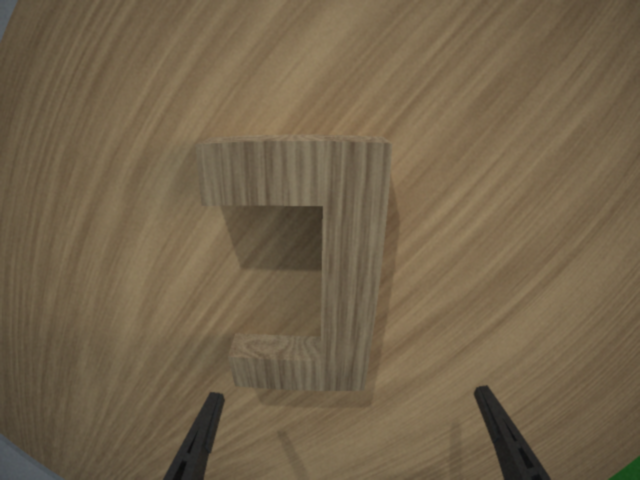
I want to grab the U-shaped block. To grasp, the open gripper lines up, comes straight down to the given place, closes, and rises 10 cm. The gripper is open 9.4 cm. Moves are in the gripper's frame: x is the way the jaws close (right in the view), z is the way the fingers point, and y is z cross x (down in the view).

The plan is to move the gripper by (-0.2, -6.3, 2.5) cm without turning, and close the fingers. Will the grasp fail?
No

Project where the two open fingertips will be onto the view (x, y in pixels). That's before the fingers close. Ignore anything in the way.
(206, 208) and (485, 208)

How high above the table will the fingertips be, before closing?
0.9 cm

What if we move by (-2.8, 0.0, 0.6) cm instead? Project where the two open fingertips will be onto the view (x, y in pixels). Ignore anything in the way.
(161, 377) and (401, 386)

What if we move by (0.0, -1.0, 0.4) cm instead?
(221, 371) and (478, 365)
